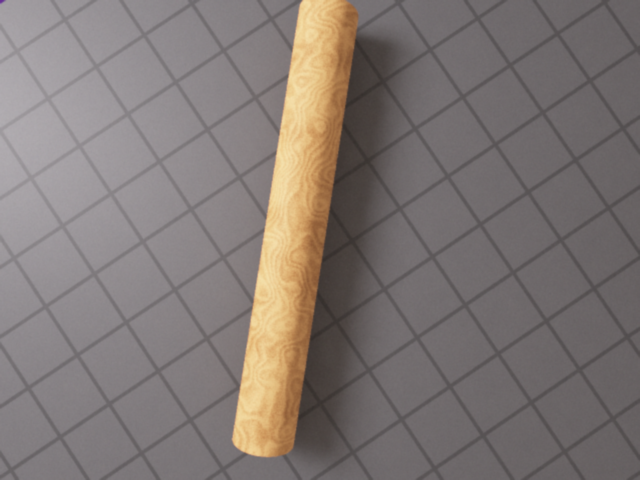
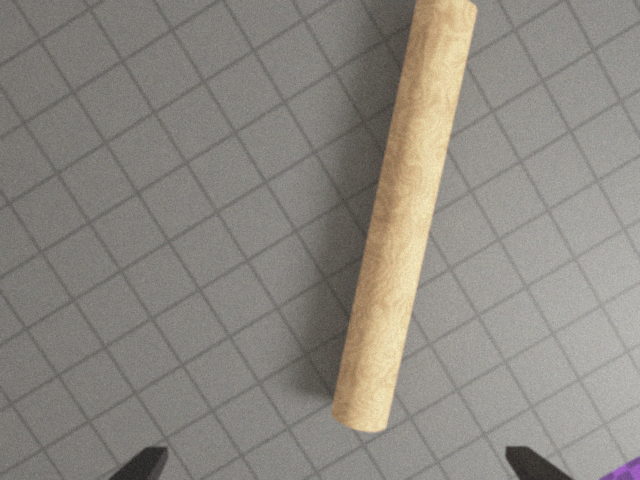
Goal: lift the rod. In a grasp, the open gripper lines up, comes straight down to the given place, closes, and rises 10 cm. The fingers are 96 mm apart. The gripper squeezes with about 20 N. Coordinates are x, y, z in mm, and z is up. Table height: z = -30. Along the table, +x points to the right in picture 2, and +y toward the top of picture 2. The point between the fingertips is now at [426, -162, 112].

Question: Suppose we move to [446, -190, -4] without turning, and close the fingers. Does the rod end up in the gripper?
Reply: No.

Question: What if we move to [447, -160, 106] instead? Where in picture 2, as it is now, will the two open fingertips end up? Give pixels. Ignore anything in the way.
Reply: [244, 432] and [568, 432]

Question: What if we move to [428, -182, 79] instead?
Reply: [200, 458] and [475, 457]

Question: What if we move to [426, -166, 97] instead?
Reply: [181, 440] and [487, 439]

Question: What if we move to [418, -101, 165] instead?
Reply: [23, 261] and [576, 263]

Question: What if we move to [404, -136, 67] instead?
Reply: [136, 321] and [401, 322]

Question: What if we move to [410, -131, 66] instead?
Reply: [155, 307] and [418, 308]
